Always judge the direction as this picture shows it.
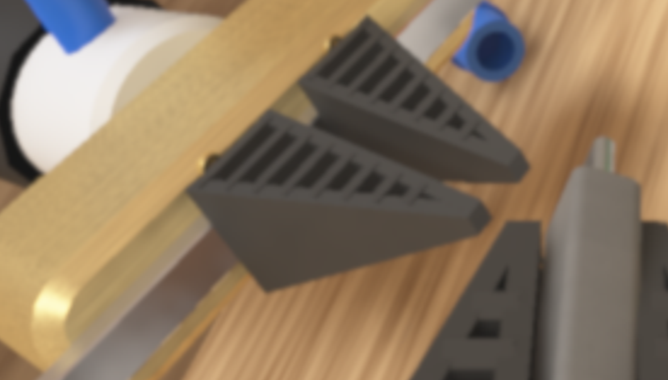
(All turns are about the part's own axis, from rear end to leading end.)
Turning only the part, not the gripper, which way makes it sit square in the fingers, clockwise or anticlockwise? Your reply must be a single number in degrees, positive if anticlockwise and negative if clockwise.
18
